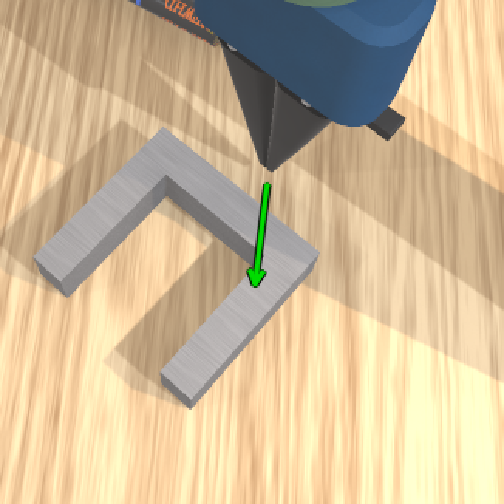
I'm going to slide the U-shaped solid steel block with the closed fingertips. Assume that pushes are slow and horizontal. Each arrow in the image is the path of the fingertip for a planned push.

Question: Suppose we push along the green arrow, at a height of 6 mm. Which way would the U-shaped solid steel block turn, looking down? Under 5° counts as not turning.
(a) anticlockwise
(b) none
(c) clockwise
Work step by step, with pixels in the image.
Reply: The push goes from (267, 185) to (255, 283).
In the image, it goes mostly down.
The center of mass is at (189, 250).
The push's line passes right of the center of mass.
Pushing down, right of the center of mass, turns it clockwise.
Answer: c
